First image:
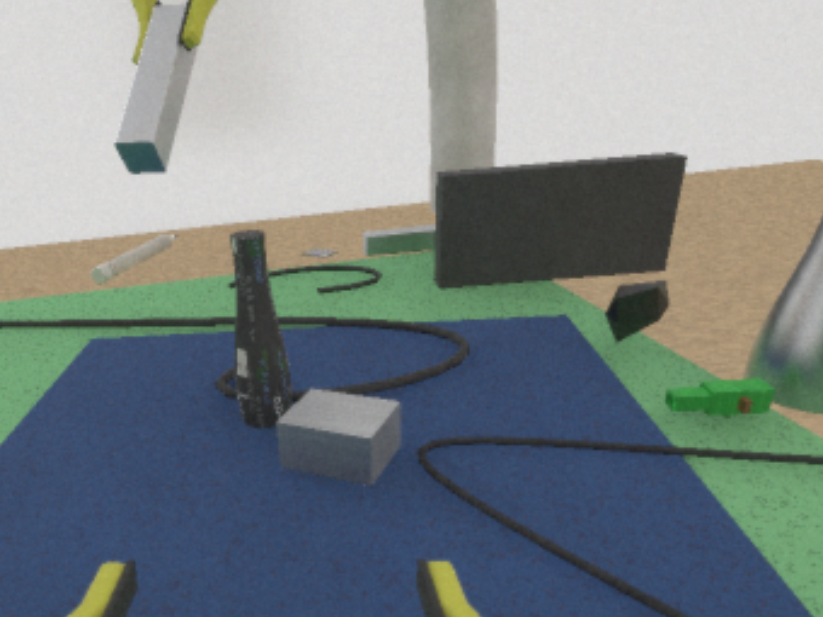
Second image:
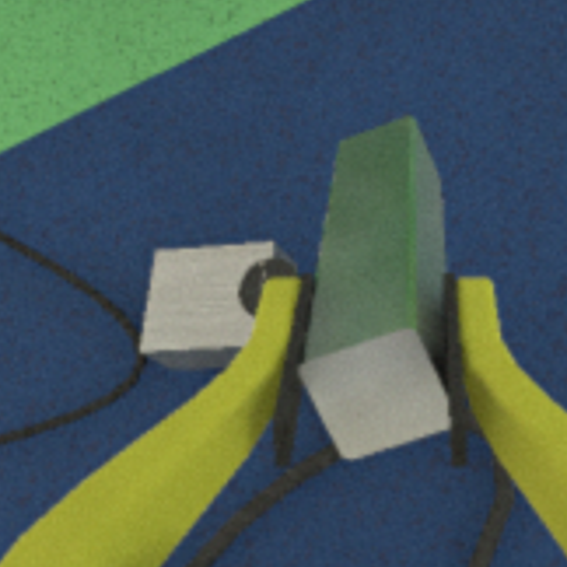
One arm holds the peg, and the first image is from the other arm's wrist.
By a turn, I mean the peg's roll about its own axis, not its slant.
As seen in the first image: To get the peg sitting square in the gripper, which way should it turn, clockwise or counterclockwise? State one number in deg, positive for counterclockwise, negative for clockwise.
21
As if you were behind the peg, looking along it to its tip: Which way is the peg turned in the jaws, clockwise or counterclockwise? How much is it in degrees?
counterclockwise, 21 deg
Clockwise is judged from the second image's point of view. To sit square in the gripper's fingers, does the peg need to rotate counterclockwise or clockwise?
clockwise
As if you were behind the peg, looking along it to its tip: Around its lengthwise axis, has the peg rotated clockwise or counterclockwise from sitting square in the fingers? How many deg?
counterclockwise, 21 deg
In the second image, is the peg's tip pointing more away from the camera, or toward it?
away
